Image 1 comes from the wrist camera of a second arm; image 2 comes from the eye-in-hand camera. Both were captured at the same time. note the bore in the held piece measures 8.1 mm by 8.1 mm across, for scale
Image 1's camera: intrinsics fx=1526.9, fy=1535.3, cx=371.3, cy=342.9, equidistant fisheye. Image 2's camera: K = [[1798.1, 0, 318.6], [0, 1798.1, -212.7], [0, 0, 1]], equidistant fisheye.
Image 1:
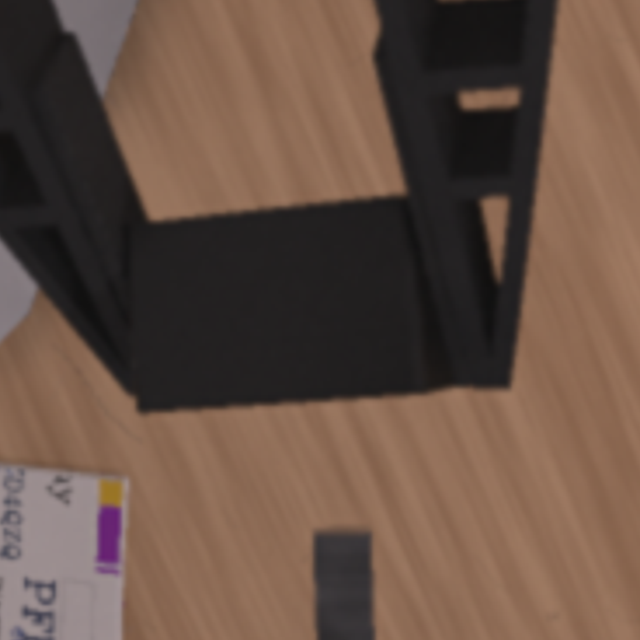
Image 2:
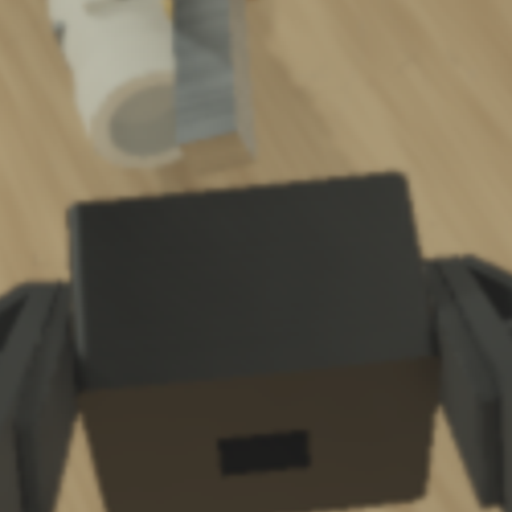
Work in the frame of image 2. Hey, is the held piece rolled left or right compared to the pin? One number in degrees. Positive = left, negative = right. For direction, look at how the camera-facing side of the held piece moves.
-16.8
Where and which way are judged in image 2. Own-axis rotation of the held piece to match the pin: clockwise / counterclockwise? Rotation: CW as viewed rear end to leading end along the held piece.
Counterclockwise
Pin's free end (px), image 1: x=341, y=530
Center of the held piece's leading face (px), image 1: x=320, y=397
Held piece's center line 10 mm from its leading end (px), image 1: x=313, y=303
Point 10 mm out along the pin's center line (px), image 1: x=338, y=435
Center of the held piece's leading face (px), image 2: x=242, y=273
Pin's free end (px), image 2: x=217, y=154
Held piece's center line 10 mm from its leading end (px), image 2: x=253, y=366
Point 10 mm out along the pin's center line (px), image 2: x=222, y=240
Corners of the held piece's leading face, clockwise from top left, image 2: x=63, y=200, x=408, y=166, x=397, y=333, x=98, y=363
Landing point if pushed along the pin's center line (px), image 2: x=234, y=150
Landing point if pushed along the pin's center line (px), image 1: x=324, y=530
